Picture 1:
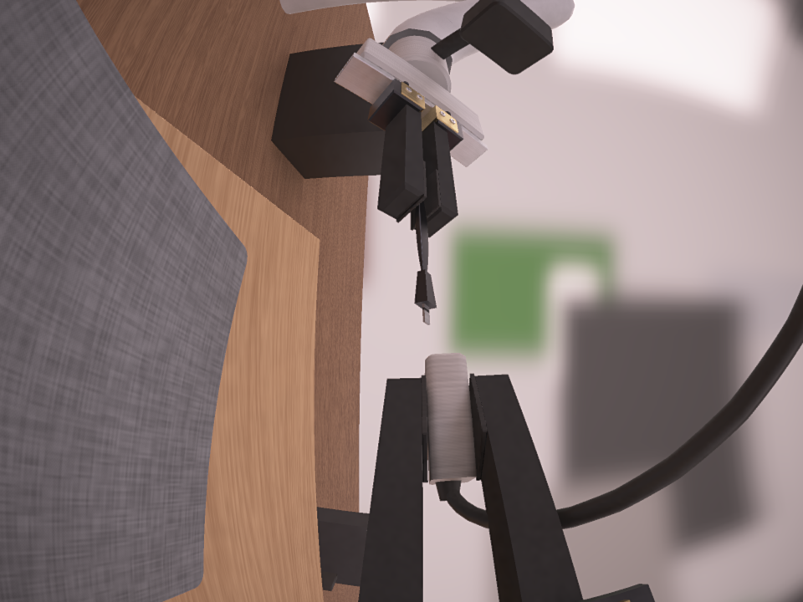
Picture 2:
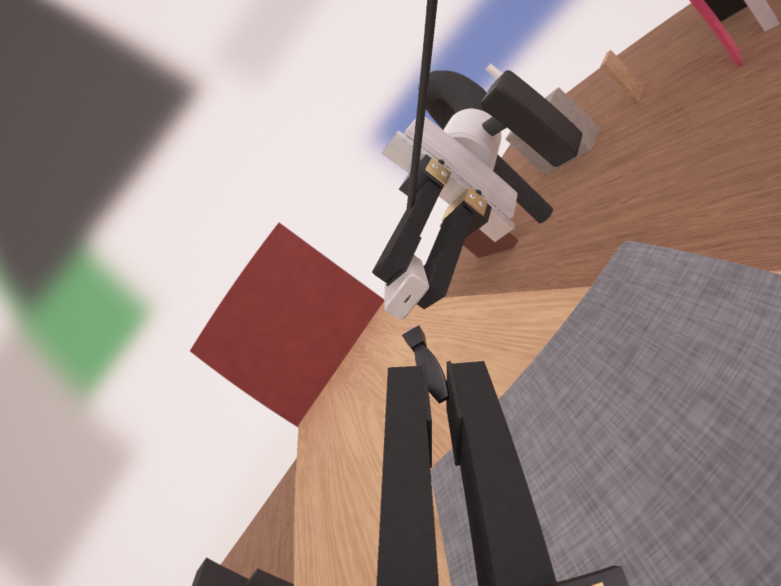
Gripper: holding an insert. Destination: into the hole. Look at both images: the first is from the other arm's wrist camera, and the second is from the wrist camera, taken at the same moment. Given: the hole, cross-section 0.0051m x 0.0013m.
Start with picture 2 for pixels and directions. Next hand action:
Tilt the insert's rear end 7 degrees left and 8 degrees farther from the camera, pivoting on its leading end. Roll it 26 degrees counterclockwise, as seen from its rear end. Shift the insert 6 mm closer to the camera. Then push it straight in.
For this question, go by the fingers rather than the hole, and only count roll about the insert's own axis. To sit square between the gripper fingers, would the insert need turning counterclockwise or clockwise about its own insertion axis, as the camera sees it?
Clockwise
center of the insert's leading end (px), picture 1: (426, 323)
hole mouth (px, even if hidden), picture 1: (441, 367)
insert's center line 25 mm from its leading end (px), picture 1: (423, 264)
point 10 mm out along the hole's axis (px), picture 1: (439, 340)
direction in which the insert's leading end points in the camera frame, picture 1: [0.02, 0.93, -0.38]
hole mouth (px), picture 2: (407, 299)
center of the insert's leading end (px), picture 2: (410, 329)
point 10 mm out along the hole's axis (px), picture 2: (408, 308)
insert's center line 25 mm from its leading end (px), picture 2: (421, 351)
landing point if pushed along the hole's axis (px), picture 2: (408, 310)
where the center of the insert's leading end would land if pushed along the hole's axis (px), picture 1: (429, 372)
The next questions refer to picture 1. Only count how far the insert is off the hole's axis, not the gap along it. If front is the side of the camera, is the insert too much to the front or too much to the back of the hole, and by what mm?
Too much to the back, 4 mm.
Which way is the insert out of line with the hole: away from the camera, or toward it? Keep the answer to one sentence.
It is out of line away from the camera.
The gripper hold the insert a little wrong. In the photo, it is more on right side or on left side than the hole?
Left side
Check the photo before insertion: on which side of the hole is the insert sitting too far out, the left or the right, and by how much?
The left, 4 mm
